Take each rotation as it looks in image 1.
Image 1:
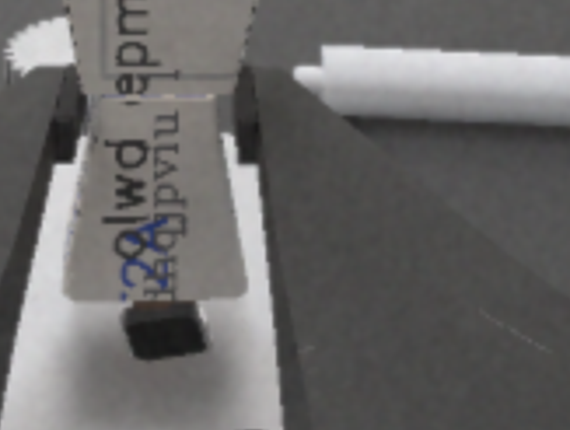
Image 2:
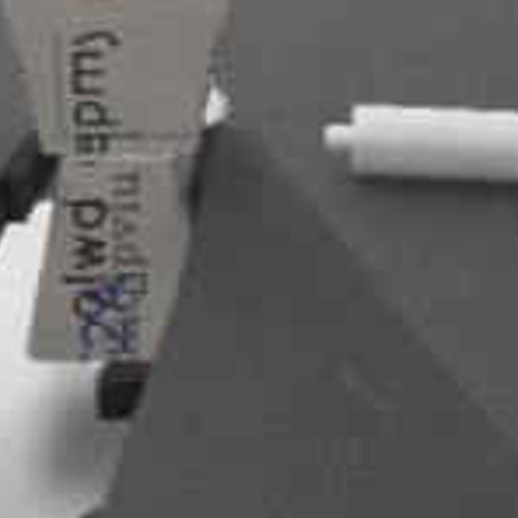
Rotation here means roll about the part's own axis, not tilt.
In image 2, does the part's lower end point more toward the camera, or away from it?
away
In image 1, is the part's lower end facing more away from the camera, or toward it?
away
